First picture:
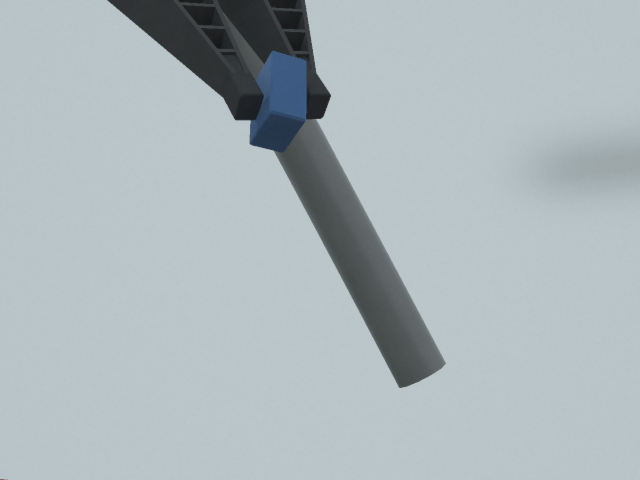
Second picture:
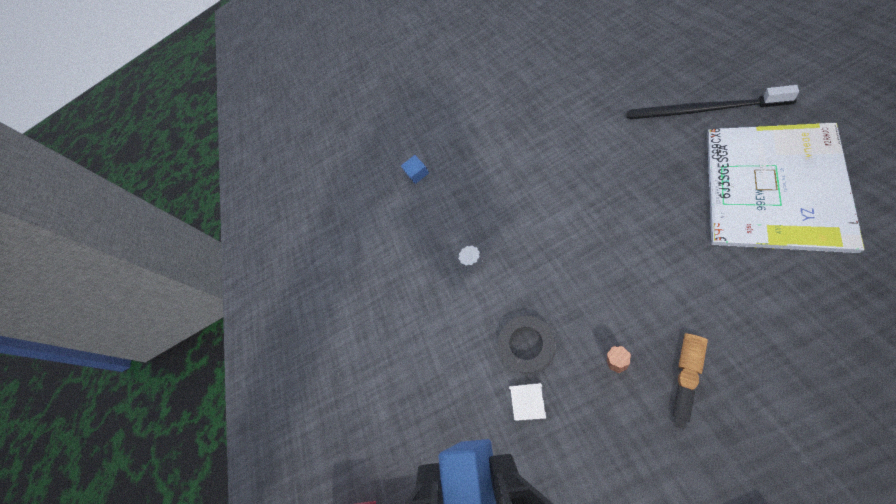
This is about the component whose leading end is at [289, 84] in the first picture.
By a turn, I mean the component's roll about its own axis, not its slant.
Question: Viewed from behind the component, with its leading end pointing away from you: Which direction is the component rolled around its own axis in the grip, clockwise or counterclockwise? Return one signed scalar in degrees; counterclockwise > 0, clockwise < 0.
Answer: 17
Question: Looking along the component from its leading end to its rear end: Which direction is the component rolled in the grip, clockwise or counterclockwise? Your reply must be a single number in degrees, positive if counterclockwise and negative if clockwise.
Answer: -17
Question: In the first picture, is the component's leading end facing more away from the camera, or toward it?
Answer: Toward
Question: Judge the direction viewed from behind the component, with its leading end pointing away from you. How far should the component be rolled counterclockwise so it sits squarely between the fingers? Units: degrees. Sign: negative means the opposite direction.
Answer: -17
